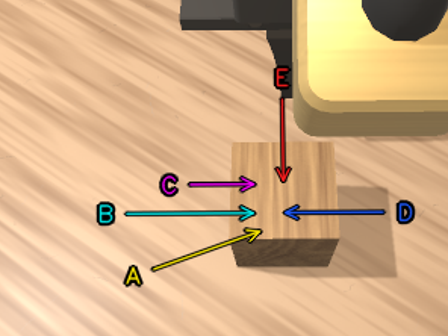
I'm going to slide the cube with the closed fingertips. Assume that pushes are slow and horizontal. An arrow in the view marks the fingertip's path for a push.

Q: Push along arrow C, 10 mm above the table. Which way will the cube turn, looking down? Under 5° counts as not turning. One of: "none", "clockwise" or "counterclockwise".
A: clockwise
